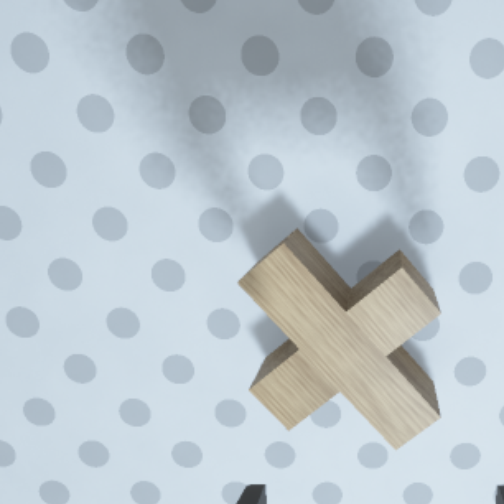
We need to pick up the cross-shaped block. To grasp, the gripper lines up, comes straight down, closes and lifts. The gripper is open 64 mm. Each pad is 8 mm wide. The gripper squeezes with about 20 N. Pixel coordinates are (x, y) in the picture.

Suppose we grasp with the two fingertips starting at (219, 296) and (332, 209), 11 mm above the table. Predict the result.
It's held firmly, and lifts cleanly.
